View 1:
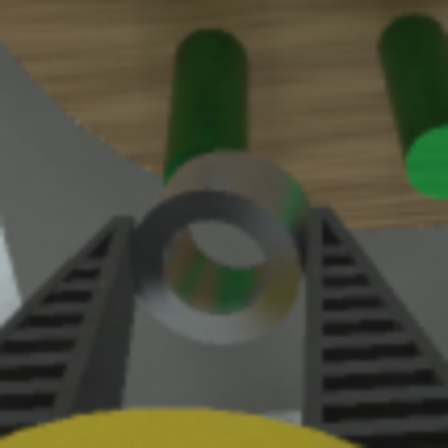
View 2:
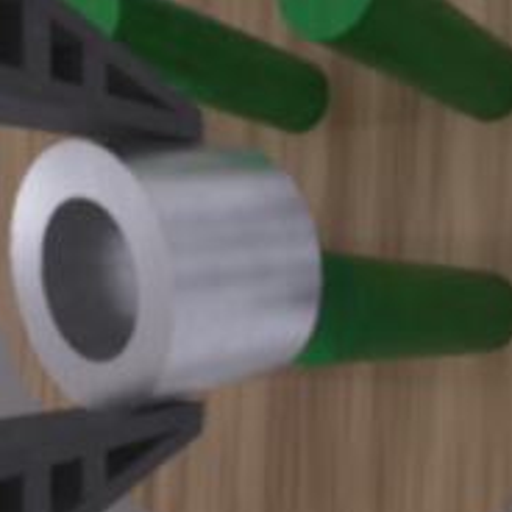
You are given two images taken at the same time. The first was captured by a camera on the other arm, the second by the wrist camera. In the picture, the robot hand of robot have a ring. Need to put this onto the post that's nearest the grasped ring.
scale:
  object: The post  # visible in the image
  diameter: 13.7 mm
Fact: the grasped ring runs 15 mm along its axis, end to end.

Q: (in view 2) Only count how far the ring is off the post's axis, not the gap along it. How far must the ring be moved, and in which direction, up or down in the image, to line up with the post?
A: 5 mm down
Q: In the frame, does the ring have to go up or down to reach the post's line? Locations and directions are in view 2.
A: It has to go down in the frame.
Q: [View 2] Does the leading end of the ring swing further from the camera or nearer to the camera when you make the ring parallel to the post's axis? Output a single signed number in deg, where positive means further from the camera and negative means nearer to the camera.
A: +10.4
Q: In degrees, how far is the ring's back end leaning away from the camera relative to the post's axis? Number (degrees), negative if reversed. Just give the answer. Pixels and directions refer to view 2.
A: +10.4
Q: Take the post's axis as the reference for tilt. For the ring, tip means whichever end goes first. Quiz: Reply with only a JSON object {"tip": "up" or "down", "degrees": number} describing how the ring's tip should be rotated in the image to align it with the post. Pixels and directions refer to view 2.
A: {"tip": "down", "degrees": 10.8}
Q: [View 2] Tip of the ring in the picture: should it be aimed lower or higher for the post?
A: lower
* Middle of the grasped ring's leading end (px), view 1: (236, 224)
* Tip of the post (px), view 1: (206, 183)
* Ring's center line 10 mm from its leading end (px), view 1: (222, 252)
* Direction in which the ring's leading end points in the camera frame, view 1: [0.06, -0.39, 0.92]
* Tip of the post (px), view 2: (311, 307)
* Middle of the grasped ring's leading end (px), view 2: (239, 260)
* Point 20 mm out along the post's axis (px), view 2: (169, 304)
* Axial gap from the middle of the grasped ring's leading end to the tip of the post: 12 mm
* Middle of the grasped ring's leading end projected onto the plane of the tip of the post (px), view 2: (314, 267)
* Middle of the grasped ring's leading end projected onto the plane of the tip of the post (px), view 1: (236, 182)
